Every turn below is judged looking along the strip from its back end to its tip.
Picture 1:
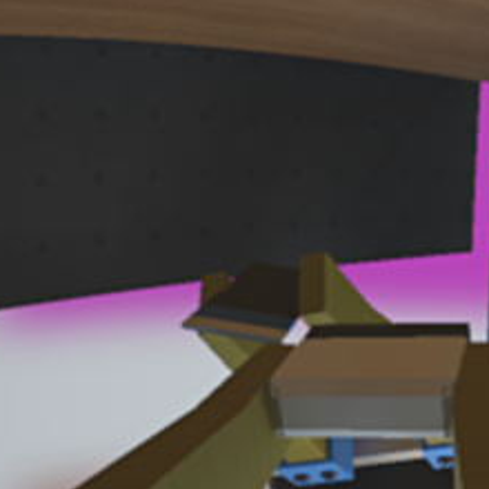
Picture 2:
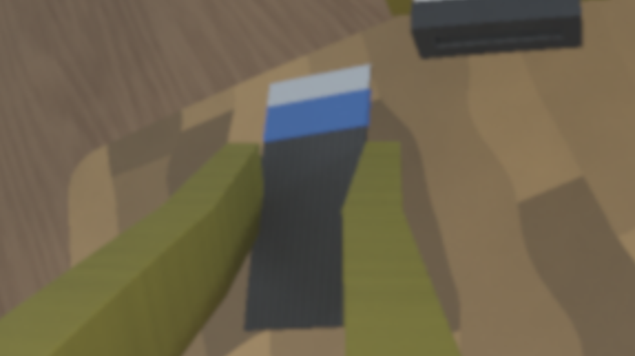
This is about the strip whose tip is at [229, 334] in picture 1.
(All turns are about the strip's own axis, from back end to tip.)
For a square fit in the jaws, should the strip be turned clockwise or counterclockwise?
clockwise
